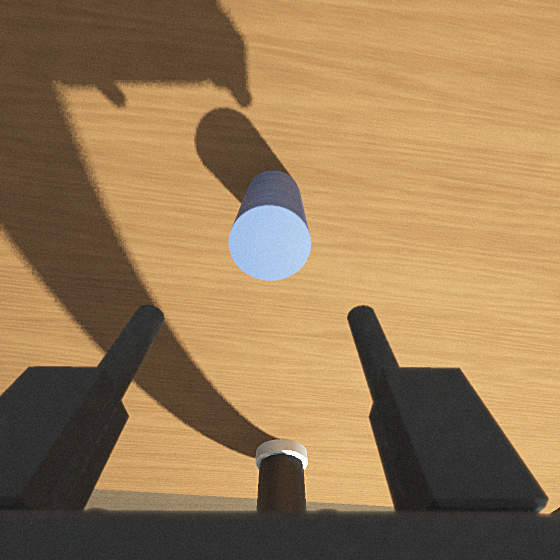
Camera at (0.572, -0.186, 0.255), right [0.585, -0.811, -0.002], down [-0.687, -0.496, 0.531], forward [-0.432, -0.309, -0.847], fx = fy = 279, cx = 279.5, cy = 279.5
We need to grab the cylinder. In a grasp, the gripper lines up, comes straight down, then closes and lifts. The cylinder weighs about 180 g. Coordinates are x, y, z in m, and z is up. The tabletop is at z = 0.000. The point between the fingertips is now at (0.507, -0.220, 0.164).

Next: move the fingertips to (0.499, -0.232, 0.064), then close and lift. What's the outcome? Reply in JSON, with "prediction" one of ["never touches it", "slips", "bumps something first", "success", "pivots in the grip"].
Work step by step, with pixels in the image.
Open fingertips: (223, 242) and (323, 242)
Their height above the table: 0.064 m
Way in: clear.
The fingers overlap it by 0.036 m from their tips.
Width at the pads: 0.046 m
Once gripped, the pads press on it about 10° from head-on.
Weight: about 180 g
Center of mass: (272, 217), 0.014 m horizontally from the middle of where it's gripped
The pads can hold that.
Answer: {"prediction": "success"}
